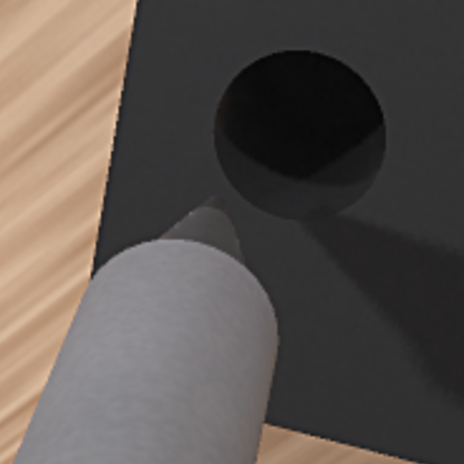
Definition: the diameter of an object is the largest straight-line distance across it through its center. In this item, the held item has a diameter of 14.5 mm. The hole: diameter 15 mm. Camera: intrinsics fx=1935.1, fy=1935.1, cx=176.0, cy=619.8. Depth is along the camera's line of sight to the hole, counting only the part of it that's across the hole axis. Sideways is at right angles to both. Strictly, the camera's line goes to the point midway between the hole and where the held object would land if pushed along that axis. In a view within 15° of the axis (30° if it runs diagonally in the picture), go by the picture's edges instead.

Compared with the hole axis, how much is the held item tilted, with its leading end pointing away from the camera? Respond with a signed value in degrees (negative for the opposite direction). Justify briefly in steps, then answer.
If it were straight, the held item would be seen about 23° from end-on
It's seen about 21° from end-on
Its tail end leans 23 - 21 = 2° closer to the camera, so its leading end points farther from the camera
Final answer: 2
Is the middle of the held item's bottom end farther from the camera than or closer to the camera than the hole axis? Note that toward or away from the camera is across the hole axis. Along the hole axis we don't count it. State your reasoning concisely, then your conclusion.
Leading end at [216, 203], hole at [299, 137]
Gap along the axis ≈ 9.8 mm
Pushed straight in, it lands at [237, 164]
Its miss has a component of 52.1 px farther from the camera
Scale that way ≈ 11.11 px/mm
Offset = 52.1 / 11.11 = 4.7 mm
Final answer: farther
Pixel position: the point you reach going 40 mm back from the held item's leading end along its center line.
[152, 417]
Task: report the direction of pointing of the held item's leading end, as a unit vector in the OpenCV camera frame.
[0.12, -0.53, 0.84]
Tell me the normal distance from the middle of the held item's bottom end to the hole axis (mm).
6.1 mm
